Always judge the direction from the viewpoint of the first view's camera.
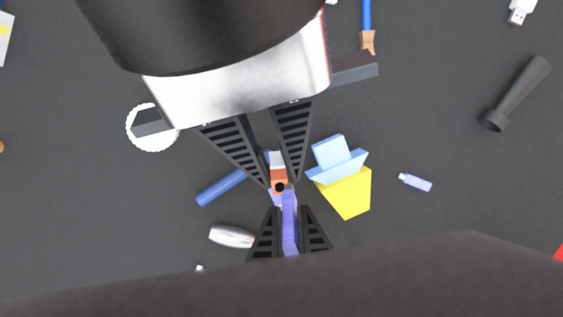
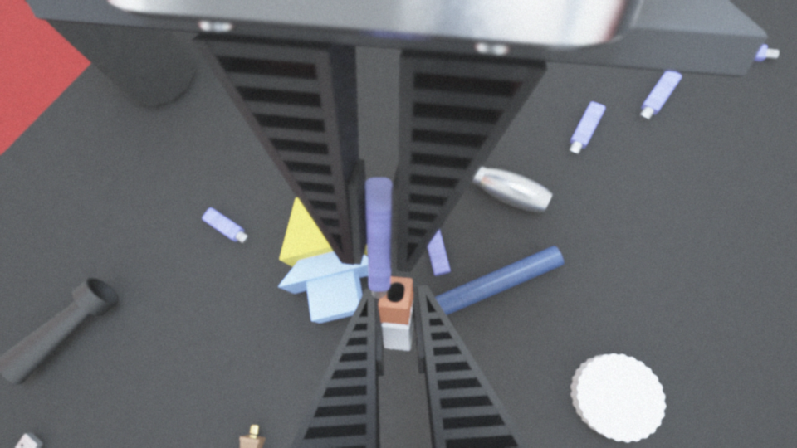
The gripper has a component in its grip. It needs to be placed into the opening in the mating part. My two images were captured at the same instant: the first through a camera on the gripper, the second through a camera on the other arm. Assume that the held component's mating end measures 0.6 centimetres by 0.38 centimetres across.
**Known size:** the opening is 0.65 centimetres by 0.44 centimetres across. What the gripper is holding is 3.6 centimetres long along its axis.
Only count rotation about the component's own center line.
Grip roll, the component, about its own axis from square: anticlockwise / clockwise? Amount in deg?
12.7° anticlockwise

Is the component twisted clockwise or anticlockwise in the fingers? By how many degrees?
12.7° anticlockwise
